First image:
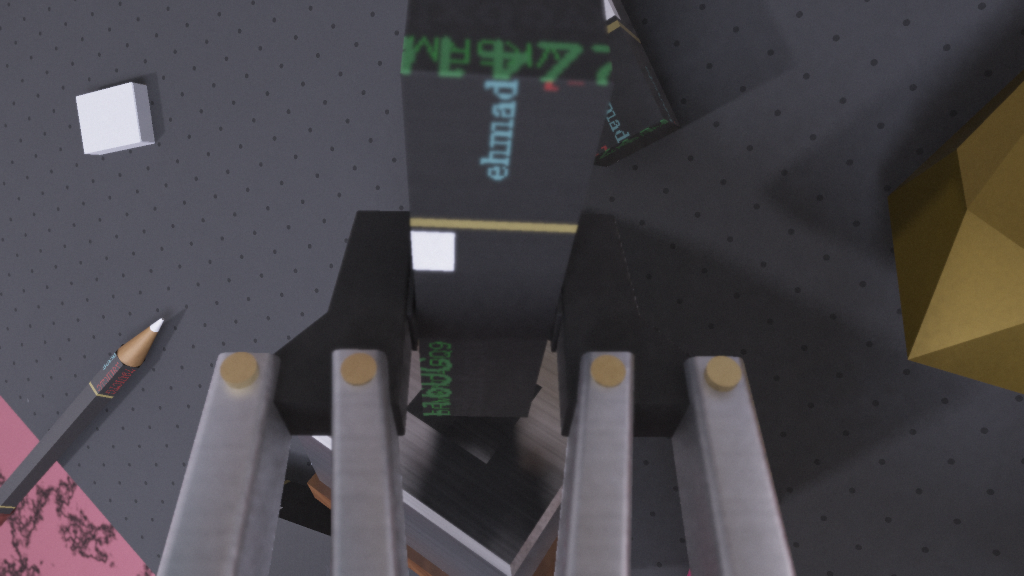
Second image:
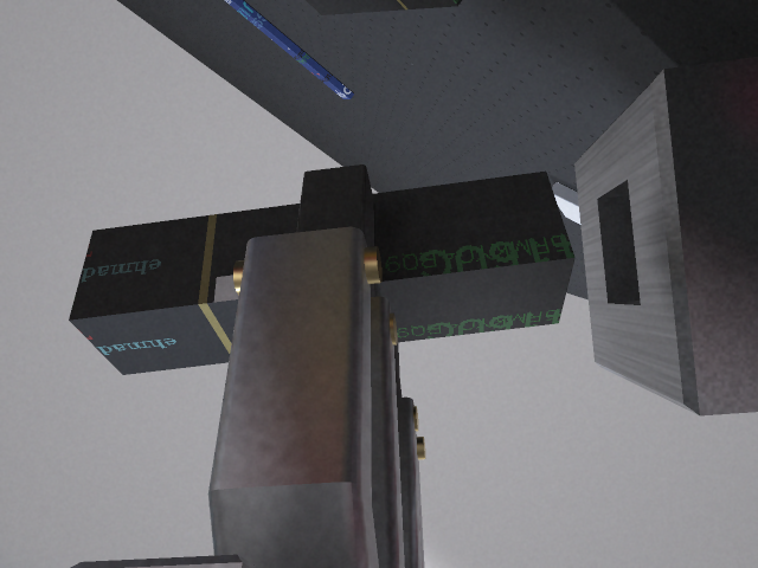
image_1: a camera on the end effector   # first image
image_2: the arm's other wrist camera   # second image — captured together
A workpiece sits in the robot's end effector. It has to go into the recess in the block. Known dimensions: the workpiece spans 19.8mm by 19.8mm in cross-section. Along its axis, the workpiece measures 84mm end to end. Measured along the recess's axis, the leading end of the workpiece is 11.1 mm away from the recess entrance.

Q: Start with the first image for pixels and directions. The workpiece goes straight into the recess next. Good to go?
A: Not yet. Swing the workpiece's tail end 2° left and 4° away from the camera, pivoting on its leading end. Turn it 35° clockwise, as seen from its tail end. Move the workpiece 0.05 cm left and 0.07 cm towards the camera. Then guide it straight in.
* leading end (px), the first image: x=476, y=369
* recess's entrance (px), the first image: x=474, y=398
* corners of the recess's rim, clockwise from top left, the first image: x=463, y=339, x=542, y=387, x=486, y=463, x=404, y=409
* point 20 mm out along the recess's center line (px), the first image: x=473, y=349
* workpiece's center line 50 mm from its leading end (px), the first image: x=490, y=214
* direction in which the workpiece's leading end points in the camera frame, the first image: [-0.08, 0.53, 0.85]
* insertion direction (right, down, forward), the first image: [-0.04, 0.58, 0.82]
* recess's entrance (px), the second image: x=616, y=247
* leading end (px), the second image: x=553, y=248
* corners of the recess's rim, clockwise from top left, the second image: x=597, y=198, x=627, y=179, x=640, y=305, x=607, y=303
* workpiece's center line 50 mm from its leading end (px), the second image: x=282, y=282
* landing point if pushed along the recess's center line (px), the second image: x=616, y=242
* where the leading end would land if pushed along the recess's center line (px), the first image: x=476, y=395
